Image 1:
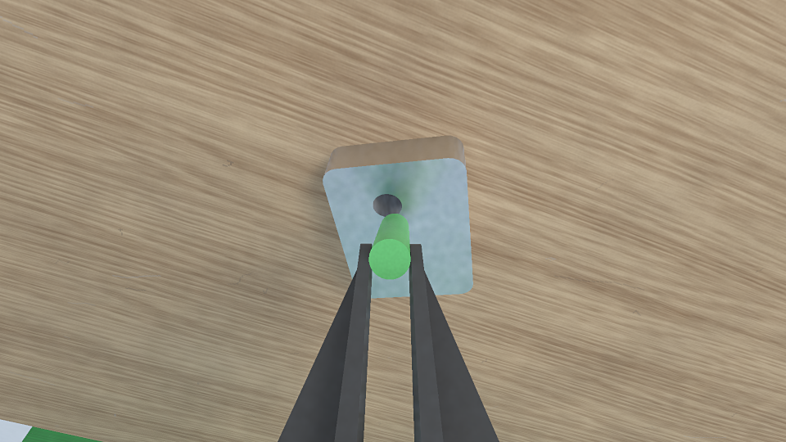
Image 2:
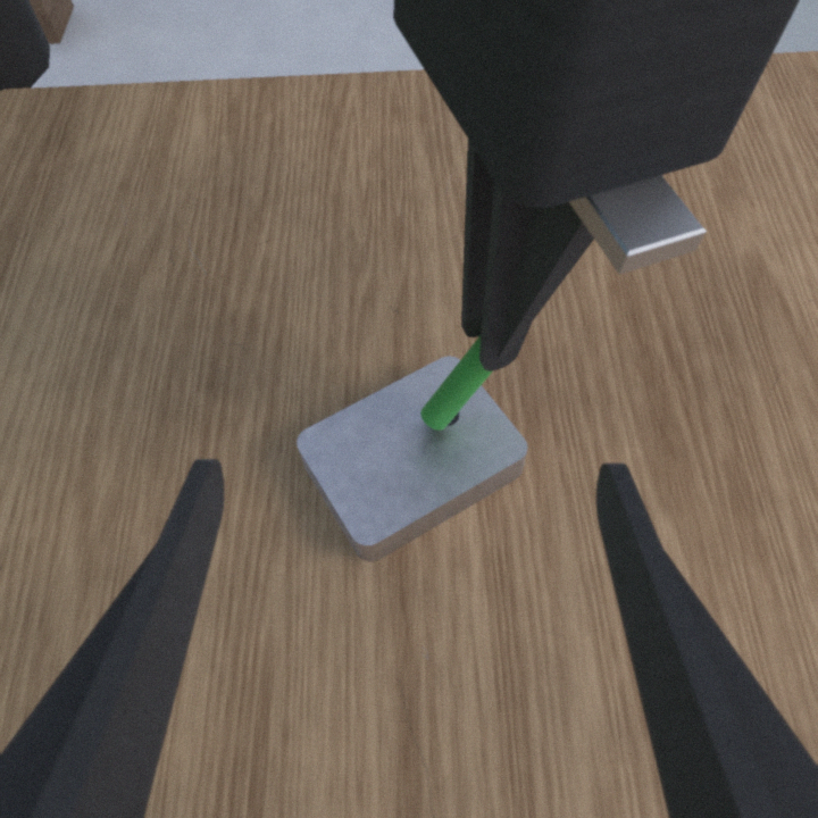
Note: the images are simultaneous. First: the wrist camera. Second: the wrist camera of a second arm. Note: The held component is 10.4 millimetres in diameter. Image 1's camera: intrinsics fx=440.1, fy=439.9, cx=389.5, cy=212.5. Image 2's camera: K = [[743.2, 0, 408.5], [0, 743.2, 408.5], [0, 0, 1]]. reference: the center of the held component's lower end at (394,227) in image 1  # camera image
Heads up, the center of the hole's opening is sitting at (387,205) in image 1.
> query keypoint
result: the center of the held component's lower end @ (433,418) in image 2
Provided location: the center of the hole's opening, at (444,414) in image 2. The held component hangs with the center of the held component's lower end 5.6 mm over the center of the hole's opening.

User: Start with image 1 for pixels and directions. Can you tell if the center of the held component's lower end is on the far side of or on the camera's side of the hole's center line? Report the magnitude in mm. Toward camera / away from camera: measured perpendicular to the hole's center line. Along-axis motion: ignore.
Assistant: 5.3 mm to the far side
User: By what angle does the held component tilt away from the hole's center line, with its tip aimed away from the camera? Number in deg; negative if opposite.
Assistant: 32
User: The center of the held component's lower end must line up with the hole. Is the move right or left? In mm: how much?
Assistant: 3.5 mm left
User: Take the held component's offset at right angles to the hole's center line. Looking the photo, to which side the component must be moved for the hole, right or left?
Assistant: Left
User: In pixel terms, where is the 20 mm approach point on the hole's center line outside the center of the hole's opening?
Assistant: (382,243)
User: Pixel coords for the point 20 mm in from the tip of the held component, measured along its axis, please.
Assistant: (393,237)
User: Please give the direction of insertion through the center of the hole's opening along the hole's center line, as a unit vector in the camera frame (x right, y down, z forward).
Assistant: [0.07, -0.63, 0.77]
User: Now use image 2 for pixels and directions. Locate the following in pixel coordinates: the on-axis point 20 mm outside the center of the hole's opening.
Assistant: (445,382)
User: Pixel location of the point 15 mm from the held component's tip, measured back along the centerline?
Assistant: (455,390)
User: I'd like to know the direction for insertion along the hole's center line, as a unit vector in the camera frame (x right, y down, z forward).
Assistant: [0.03, 0.52, 0.85]
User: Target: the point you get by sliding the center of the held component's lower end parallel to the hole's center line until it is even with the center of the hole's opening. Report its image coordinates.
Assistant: (433,426)
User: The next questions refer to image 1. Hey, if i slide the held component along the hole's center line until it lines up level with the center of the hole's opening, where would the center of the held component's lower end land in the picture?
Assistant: (395,217)
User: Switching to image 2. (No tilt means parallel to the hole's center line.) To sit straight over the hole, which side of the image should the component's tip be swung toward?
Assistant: Right
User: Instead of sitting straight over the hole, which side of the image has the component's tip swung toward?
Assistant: Left
